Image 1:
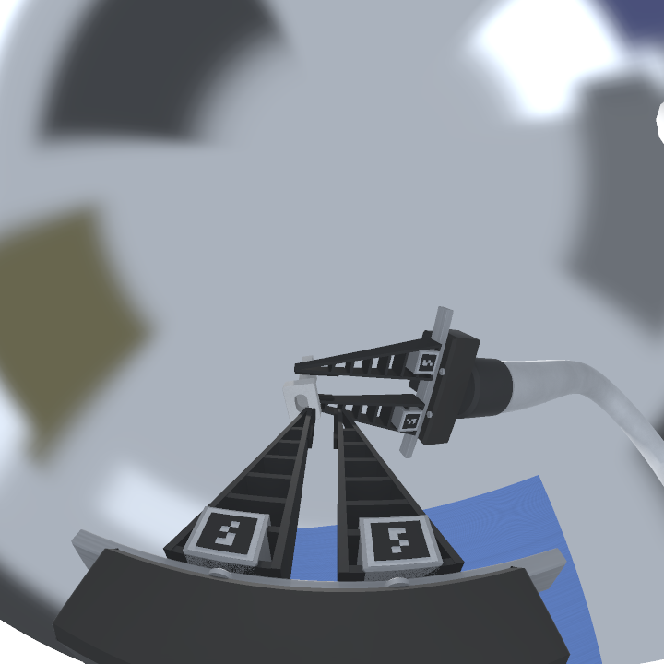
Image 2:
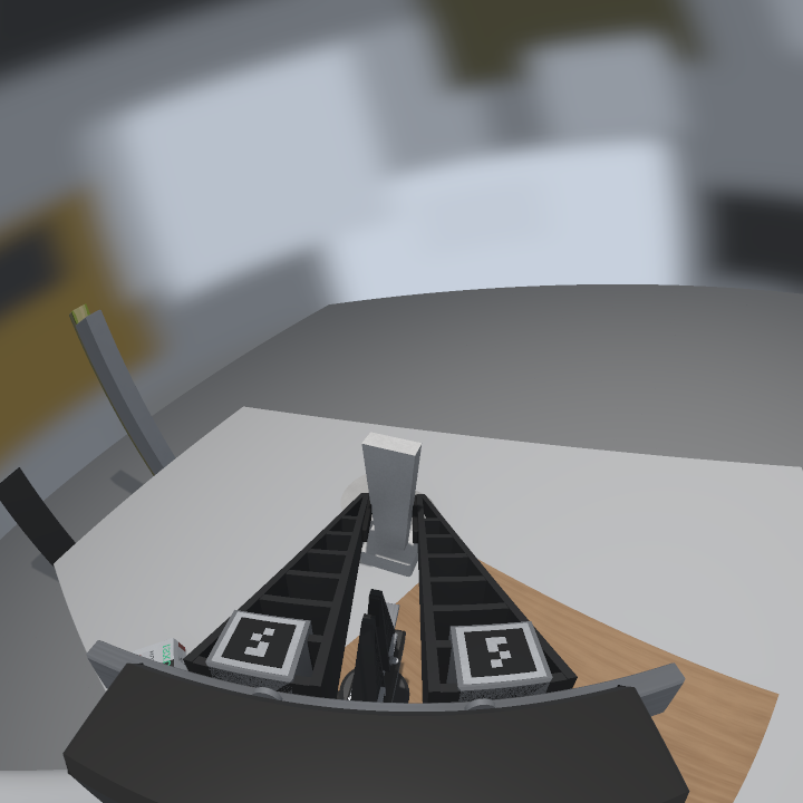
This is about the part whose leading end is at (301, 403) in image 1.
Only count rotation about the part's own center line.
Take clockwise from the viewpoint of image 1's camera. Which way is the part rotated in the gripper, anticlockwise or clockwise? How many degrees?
19° anticlockwise

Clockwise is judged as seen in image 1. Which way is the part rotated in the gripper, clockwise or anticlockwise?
Anticlockwise
